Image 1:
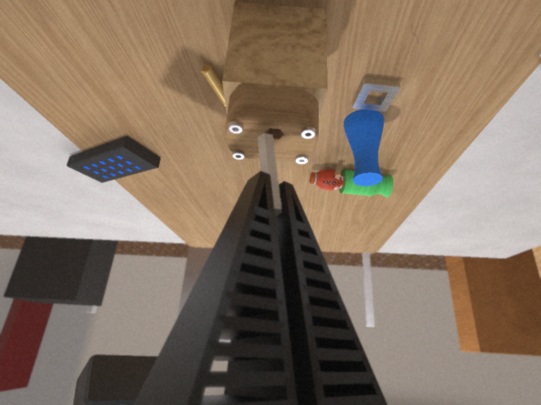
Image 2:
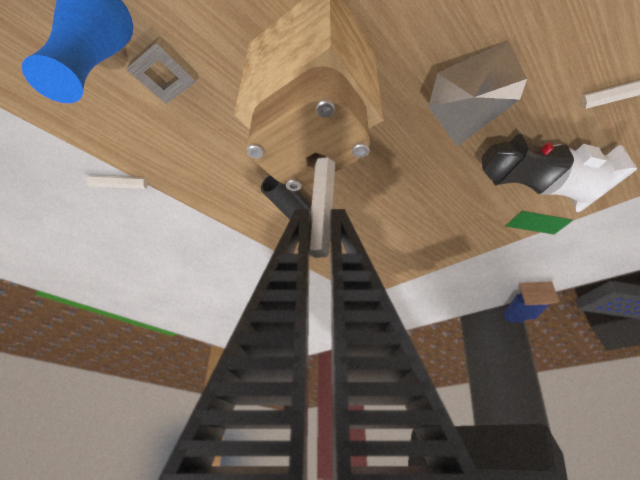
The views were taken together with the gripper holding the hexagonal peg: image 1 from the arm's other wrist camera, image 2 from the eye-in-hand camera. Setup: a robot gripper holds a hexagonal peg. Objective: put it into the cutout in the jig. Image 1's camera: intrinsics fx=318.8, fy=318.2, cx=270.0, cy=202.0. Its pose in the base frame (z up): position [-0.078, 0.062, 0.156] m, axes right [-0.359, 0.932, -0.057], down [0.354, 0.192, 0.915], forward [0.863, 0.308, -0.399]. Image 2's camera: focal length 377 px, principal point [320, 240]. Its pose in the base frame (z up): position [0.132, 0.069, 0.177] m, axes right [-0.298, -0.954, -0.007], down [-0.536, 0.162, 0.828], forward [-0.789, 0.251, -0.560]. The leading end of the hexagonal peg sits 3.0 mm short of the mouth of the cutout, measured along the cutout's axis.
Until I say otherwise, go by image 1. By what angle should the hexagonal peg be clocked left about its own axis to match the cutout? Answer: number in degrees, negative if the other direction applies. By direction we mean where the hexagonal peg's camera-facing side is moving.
21
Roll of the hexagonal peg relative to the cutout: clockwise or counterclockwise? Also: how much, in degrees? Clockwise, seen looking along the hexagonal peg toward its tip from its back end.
21° clockwise
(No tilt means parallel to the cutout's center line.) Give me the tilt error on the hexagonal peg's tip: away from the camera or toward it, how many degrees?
Away from the camera, 5°
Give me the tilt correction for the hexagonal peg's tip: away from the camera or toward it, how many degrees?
Toward the camera, 5°
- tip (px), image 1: [265, 138]
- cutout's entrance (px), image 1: [274, 134]
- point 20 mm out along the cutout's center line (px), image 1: [271, 173]
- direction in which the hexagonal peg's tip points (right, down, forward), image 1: [-0.09, -0.88, 0.47]
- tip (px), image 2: [325, 163]
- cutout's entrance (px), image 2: [316, 161]
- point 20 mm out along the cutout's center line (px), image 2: [316, 201]
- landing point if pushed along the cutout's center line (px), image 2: [325, 157]
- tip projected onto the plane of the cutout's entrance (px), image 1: [266, 133]
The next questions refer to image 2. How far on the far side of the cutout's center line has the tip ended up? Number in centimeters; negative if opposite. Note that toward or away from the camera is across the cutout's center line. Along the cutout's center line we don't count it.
-0.19
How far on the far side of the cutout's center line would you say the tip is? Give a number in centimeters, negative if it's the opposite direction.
-0.19
